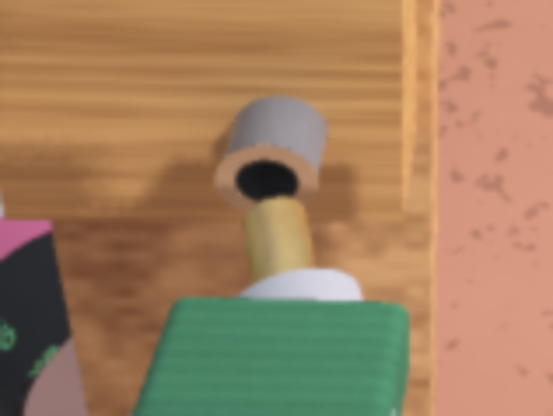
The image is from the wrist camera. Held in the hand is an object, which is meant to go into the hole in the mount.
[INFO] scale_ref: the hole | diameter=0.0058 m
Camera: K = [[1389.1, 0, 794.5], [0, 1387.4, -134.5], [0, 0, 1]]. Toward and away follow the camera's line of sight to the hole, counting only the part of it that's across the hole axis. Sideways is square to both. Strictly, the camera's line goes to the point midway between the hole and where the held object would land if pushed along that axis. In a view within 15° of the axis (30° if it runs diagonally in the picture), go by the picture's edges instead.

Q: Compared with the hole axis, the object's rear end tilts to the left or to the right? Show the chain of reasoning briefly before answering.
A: Tip at (272, 210)
10 mm back along its center line: (289, 301)
If it were straight, that would be at (250, 296)
The difference has a component of 38.9 px to the right
At about 12.05 px/mm, that's 38.9 / 12.05 = 3.2 mm
Its rear end leans asin(3.2 / 10) = 19° that way, so its tip points to the left
Final answer: right
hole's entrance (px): (267, 181)
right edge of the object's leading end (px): (293, 208)
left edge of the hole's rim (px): (235, 176)
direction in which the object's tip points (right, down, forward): [-0.40, -0.63, 0.66]
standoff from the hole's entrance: 3.1 mm
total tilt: 19°
